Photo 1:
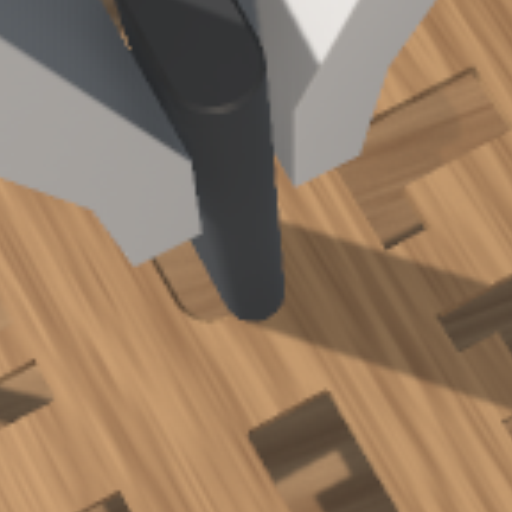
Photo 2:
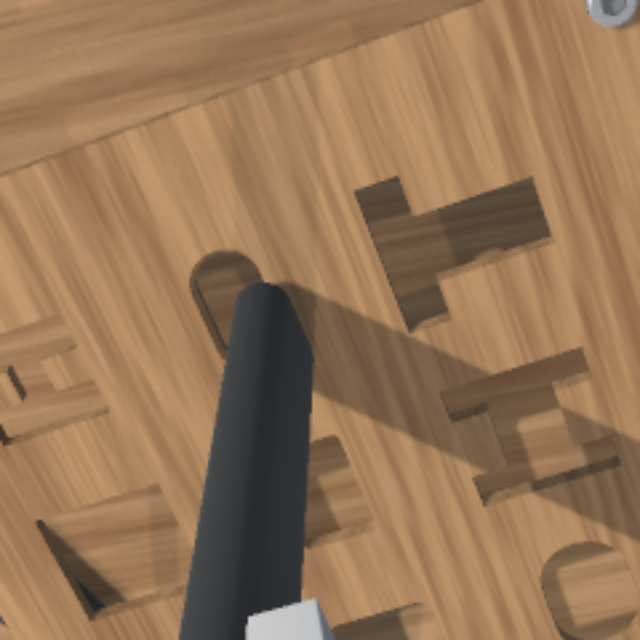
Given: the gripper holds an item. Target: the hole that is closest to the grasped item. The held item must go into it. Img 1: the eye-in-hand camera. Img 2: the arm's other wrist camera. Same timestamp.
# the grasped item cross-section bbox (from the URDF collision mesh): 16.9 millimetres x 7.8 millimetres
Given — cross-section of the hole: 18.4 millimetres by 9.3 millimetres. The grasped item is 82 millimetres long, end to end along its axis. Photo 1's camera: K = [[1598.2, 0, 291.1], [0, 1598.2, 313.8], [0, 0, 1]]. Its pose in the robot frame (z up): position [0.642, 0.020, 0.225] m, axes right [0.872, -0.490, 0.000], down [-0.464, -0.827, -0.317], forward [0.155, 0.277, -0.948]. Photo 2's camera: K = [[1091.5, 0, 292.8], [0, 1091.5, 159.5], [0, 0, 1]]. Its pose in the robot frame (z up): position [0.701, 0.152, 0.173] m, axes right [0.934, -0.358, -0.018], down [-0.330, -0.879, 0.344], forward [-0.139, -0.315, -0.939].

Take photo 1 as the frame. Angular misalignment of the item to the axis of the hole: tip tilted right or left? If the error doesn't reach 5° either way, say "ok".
ok
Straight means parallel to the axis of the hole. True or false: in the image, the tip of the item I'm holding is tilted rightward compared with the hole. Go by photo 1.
True
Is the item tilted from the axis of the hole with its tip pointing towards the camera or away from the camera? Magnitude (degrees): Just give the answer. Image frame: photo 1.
Away, 7°
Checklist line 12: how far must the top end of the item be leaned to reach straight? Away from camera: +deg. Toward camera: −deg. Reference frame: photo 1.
7°
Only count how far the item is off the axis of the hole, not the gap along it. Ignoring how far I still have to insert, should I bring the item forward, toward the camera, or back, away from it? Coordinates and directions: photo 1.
I should bring it back.
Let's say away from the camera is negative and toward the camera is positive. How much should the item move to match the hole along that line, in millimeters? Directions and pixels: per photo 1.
-2.2 mm
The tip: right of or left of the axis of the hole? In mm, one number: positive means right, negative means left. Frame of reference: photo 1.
4.9
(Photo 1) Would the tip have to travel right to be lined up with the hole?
No
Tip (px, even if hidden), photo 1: [236, 260]
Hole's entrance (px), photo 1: [195, 251]
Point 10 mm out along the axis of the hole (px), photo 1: [190, 222]
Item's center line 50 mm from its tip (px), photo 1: [210, 138]
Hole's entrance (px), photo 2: [240, 311]
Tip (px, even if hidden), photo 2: [275, 330]
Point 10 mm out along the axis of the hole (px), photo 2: [235, 347]
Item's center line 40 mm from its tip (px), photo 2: [251, 553]
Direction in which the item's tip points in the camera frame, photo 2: [0.05, -0.46, 0.89]
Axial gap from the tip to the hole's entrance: 1.1 mm
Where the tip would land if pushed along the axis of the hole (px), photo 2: [275, 326]
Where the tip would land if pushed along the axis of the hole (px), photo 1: [236, 263]
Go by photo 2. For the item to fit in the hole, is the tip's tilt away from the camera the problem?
No
